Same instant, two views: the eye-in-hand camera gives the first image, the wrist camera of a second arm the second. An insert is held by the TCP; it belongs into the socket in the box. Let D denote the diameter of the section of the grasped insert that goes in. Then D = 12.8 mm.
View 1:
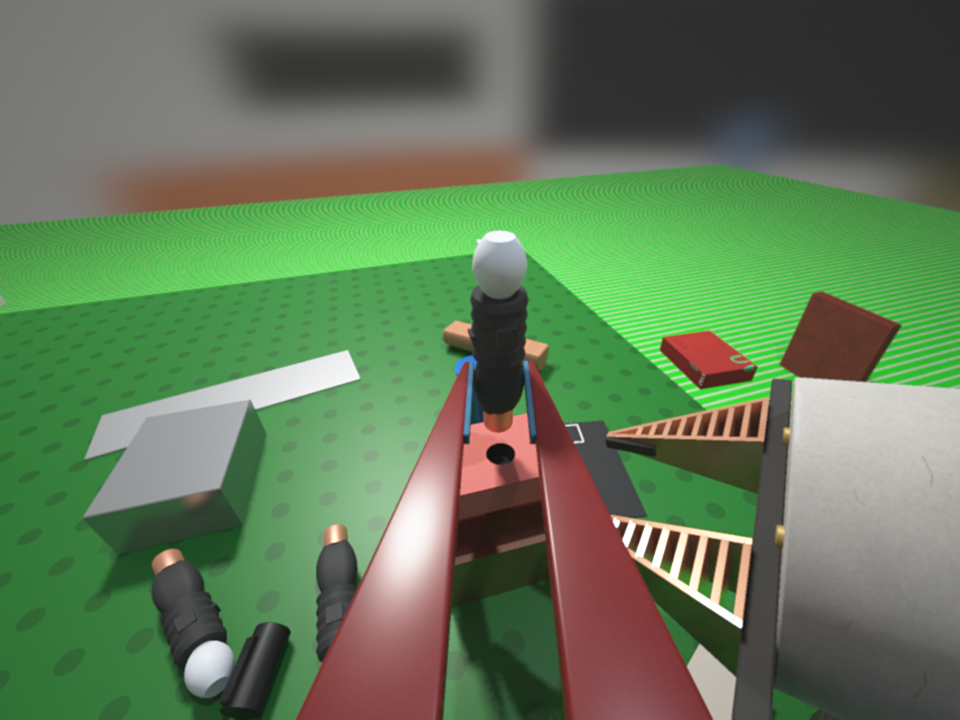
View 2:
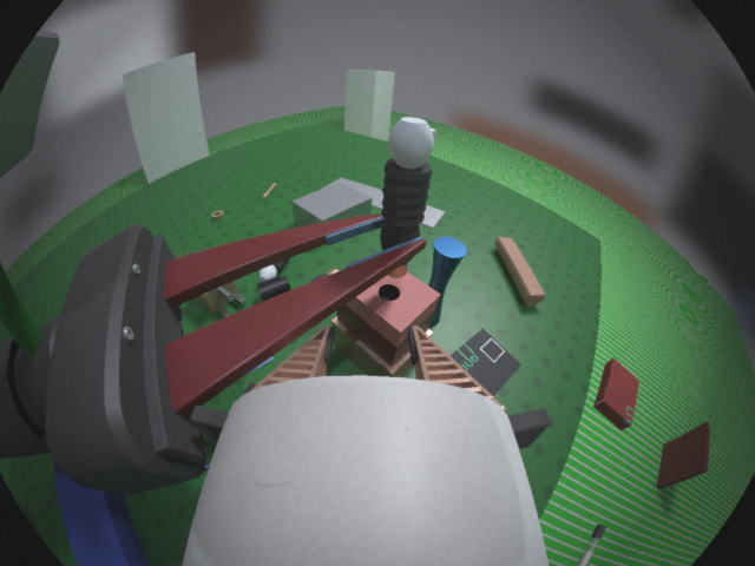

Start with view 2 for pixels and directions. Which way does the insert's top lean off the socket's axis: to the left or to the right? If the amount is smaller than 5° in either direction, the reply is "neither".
neither

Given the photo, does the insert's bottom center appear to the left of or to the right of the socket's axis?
right

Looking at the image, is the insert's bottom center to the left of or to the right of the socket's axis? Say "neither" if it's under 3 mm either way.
neither

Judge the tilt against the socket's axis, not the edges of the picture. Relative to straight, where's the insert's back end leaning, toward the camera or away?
It's leaning toward the camera.

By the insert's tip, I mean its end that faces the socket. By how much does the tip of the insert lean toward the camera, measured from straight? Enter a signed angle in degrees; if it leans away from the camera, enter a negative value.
-3°

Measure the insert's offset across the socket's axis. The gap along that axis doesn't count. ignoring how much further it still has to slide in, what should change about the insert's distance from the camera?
make it closer
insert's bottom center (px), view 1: [498, 422]
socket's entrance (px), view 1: [500, 453]
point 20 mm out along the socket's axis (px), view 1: [500, 421]
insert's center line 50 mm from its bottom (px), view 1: [499, 325]
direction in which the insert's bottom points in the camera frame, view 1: [0.00, 0.80, 0.60]
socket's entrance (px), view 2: [389, 292]
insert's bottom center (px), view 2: [395, 270]
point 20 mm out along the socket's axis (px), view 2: [392, 268]
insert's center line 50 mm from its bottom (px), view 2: [405, 192]
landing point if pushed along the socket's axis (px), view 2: [392, 289]
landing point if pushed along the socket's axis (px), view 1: [498, 448]
